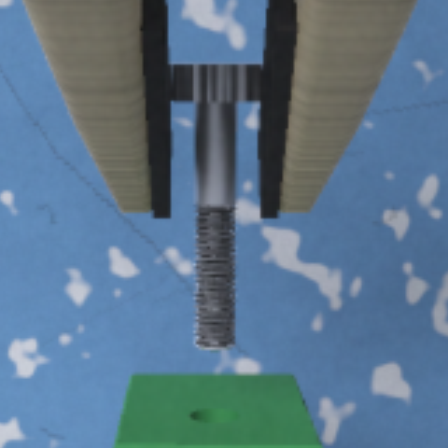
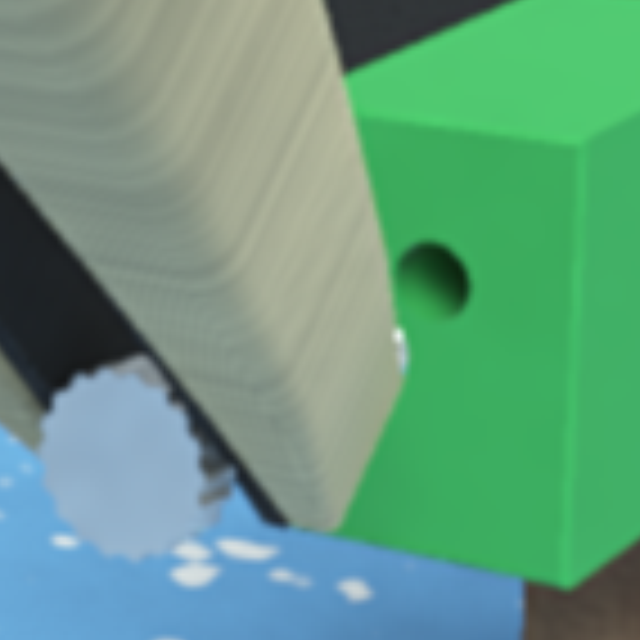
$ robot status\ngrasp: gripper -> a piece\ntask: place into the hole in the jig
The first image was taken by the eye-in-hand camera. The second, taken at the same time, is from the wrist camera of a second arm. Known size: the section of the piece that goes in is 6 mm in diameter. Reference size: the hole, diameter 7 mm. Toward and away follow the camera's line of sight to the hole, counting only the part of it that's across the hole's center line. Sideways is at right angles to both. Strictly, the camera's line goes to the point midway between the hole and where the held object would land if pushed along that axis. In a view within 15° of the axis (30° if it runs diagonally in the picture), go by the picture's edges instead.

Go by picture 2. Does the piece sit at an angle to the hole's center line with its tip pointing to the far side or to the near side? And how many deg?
Far side, 2°
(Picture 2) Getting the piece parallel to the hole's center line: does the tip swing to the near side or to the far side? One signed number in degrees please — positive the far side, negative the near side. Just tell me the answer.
-2
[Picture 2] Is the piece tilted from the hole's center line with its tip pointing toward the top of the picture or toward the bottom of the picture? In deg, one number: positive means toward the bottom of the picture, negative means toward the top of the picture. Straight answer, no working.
+3
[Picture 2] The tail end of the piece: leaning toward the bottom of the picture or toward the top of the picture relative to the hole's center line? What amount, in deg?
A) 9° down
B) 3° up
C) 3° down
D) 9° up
B
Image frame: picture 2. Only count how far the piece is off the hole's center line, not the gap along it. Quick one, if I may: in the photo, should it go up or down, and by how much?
Up, 2.8 mm
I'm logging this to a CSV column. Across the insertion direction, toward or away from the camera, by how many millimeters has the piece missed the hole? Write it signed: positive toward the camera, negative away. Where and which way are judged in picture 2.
-2.1
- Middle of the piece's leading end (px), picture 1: (215, 345)
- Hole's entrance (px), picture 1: (214, 415)
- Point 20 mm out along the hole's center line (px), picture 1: (215, 273)
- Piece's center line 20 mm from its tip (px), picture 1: (215, 204)
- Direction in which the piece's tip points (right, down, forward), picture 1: [0.00, 0.97, 0.22]
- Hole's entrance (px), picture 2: (432, 282)
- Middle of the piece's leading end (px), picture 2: (376, 352)
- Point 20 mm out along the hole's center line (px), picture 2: (312, 348)
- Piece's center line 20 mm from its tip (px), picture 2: (252, 407)
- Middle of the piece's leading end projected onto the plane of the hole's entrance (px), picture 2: (430, 321)
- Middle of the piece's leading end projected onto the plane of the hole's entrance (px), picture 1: (214, 408)
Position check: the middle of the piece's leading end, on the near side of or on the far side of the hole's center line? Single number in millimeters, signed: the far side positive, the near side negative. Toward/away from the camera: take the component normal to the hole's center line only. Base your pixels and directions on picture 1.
+3.5
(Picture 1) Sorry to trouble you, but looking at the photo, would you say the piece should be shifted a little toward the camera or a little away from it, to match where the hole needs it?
toward
